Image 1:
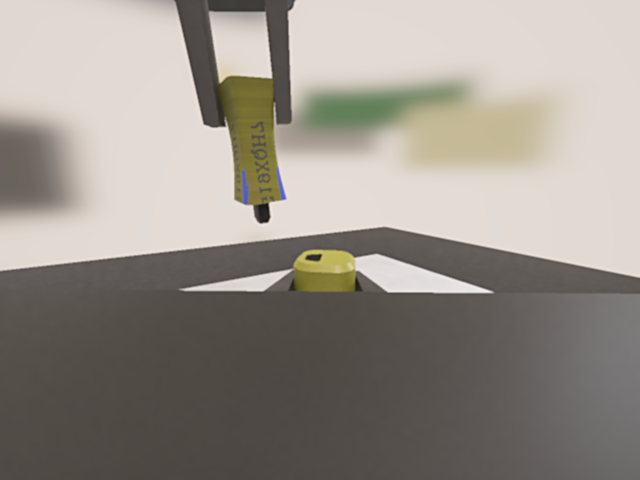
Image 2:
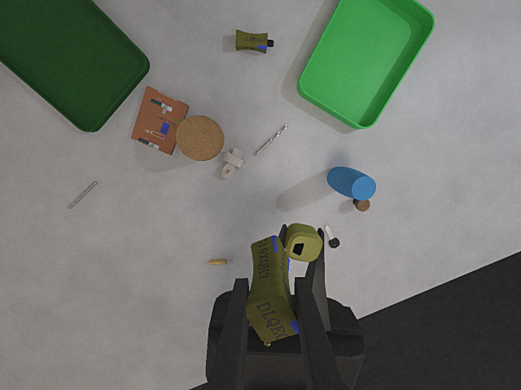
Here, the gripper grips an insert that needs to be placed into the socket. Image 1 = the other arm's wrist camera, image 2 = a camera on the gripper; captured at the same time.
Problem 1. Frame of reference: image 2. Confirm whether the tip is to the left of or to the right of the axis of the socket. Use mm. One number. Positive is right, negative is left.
-16.1

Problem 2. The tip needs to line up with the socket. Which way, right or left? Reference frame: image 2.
Right

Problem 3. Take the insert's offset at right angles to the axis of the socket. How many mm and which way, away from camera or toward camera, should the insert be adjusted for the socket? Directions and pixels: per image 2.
15.8 mm away from the camera.

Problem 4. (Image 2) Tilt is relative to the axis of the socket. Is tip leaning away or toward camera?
toward

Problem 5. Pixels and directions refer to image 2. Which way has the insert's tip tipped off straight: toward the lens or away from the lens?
Toward the lens, by 2°.

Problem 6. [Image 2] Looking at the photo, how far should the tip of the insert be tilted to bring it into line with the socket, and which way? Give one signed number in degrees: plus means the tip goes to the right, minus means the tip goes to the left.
-4°

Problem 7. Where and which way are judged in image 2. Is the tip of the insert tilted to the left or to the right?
The tip is tilted to the right.

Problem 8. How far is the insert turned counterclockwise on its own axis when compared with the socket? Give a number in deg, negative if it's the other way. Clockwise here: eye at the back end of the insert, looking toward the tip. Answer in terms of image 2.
39

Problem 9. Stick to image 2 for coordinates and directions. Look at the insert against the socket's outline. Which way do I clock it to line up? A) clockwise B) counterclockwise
A
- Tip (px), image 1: [262, 222]
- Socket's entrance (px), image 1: [313, 257]
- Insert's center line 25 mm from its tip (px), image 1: [254, 158]
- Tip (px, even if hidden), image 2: [270, 244]
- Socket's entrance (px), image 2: [298, 248]
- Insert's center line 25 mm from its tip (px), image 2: [271, 273]
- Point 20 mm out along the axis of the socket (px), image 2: [305, 267]
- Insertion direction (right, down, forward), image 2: [-0.04, -0.30, 0.95]
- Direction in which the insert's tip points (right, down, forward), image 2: [0.02, -0.34, 0.94]
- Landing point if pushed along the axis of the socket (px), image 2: [268, 234]
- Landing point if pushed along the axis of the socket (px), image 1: [264, 250]

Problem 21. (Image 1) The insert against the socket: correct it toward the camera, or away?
toward the camera

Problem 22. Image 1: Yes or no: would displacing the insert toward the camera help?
Yes
